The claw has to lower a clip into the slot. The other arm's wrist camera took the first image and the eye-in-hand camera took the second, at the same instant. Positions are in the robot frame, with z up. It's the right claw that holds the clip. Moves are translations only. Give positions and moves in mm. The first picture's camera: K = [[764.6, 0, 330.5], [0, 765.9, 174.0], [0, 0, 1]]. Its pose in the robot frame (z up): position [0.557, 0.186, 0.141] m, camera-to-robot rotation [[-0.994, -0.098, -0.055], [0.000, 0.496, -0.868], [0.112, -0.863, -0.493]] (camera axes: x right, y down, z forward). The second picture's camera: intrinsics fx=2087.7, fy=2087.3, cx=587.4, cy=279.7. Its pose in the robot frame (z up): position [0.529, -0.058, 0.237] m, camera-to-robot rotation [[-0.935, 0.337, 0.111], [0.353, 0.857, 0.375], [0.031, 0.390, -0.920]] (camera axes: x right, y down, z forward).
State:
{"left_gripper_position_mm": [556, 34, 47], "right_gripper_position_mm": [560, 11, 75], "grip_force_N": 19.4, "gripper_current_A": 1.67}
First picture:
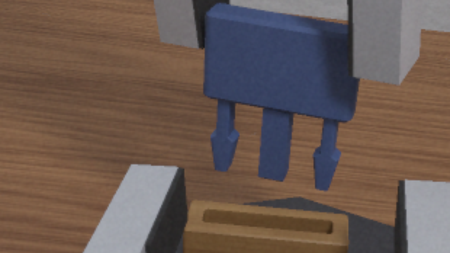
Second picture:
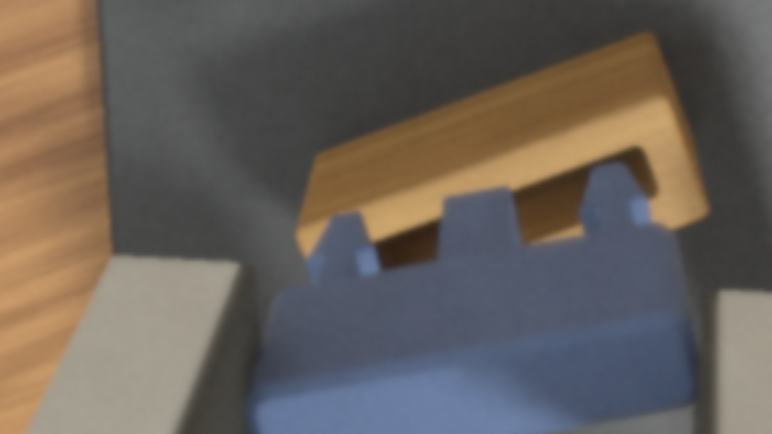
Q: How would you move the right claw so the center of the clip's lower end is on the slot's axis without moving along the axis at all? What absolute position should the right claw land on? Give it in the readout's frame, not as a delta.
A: [560, 16, 75]
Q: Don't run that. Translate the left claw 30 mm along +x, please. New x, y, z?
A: [586, 34, 47]
